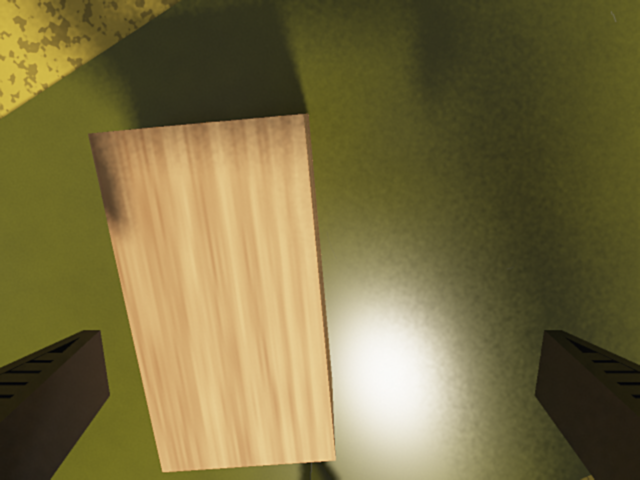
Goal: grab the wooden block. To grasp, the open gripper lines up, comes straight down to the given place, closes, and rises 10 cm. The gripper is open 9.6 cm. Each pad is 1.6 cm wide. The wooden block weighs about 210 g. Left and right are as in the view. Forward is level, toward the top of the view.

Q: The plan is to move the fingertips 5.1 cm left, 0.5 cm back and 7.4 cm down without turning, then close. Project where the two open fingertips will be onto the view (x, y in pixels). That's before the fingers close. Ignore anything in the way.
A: (63, 271) and (315, 271)

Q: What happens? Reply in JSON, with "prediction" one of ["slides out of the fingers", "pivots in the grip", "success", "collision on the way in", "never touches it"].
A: {"prediction": "collision on the way in"}

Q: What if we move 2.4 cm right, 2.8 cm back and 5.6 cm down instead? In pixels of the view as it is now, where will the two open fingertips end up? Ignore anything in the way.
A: (254, 349) and (523, 349)

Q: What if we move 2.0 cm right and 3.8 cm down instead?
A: (227, 296) and (545, 295)
